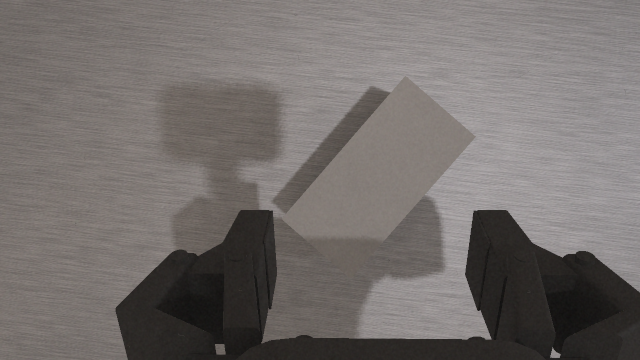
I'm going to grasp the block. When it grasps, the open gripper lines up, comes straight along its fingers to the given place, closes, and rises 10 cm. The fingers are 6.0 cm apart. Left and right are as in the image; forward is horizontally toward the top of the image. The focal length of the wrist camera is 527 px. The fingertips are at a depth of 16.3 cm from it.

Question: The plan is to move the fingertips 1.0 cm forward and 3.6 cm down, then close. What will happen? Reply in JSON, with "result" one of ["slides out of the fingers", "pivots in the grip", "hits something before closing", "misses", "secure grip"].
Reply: {"result": "hits something before closing"}

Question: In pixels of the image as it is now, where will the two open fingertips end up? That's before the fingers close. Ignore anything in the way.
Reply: (287, 202) and (446, 202)

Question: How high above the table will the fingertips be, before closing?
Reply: 5.2 cm
